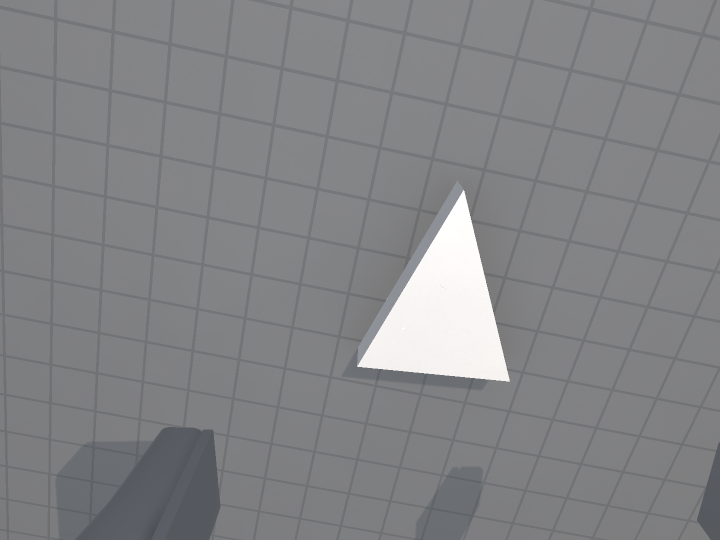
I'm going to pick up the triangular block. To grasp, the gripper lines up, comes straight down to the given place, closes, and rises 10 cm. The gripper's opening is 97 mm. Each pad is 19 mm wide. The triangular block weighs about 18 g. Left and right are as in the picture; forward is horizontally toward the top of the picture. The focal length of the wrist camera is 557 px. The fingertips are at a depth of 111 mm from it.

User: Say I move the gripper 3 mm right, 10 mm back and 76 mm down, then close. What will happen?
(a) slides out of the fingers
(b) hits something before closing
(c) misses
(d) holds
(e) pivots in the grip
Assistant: d

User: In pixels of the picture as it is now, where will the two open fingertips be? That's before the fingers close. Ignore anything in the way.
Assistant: [288, 339] and [579, 345]

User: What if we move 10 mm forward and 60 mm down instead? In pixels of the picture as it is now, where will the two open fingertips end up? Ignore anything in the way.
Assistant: [267, 304] and [598, 311]
